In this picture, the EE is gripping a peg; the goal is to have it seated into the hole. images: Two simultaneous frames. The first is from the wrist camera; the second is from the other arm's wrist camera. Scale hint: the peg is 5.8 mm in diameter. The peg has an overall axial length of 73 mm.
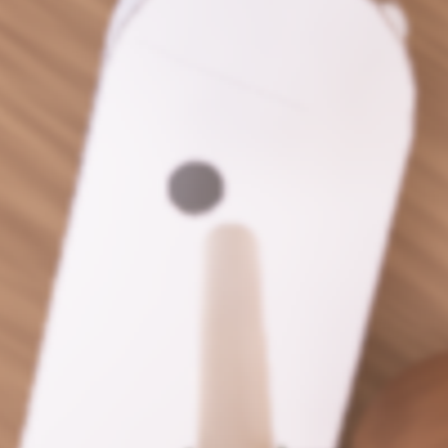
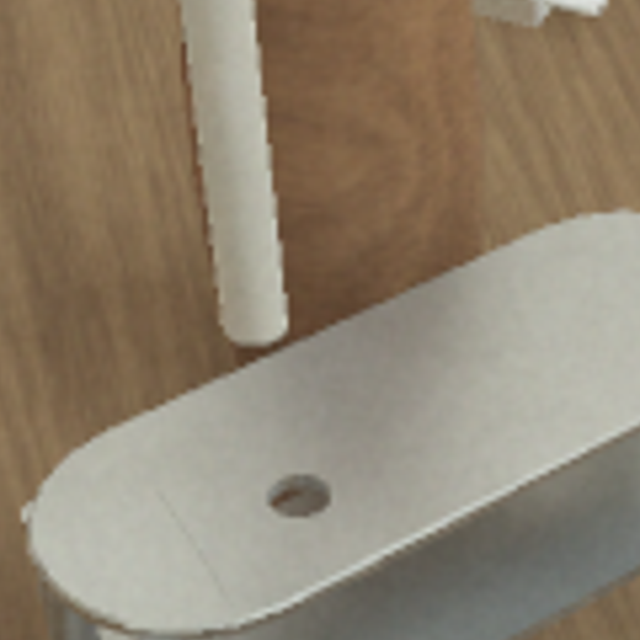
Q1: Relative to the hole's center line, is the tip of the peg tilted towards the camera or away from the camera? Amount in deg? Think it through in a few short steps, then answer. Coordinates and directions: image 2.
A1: Tip at [255, 324]
30 mm back along its center line: [219, 27]
If it were straight, that would be at [219, 27]
The difference has a component of 0.0 px away from the camera
At about 6.75 px/mm, that's 0.0 / 6.75 = 0.0 mm
Its tail end leans asin(0.0 / 30) = 0° that way
Final answer: 0°

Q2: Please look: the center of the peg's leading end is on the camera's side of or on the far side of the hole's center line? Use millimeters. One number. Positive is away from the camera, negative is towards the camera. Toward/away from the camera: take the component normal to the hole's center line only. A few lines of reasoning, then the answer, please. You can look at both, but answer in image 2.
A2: Image 2: tip at [255, 324], hole at [299, 496]
Image 1: tip at [230, 251], hole at [195, 188]
Let g be the gap along the axis, d the offset away from image 2's camera, and s the offset to the right in image 2
s ≈ -2.3 mm
In image 2 it looks 15.7 mm out along the axis: 0.75 g + 0.66 d = 15.7
In image 1 it looks 3.3 mm across the axis (right is positive): 0.76 d - 0.65 s = 3.3
Solving: g = 18.8 mm, d = 2.4 mm
Final answer: 2.4

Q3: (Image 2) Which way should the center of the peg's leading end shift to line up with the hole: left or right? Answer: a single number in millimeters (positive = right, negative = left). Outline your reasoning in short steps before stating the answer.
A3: Tip at [255, 324], hole at [299, 496]
Gap along the axis ≈ 18.8 mm
Pushed straight in, it lands at [273, 482]
Its miss has a component of 23.6 px left
Scale that way ≈ 10.45 px/mm
Offset = 23.6 / 10.45 = 2.3 mm
Final answer: 2.3

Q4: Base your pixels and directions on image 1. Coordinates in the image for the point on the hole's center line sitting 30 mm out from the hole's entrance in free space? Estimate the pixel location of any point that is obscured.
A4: [193, 296]

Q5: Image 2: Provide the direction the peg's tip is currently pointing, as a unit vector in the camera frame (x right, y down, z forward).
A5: [-0.02, 0.64, 0.77]

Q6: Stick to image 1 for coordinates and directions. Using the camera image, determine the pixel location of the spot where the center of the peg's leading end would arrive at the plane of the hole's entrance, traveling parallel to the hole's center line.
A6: [228, 187]

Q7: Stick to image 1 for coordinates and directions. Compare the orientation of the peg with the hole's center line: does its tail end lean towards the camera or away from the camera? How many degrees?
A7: 0°
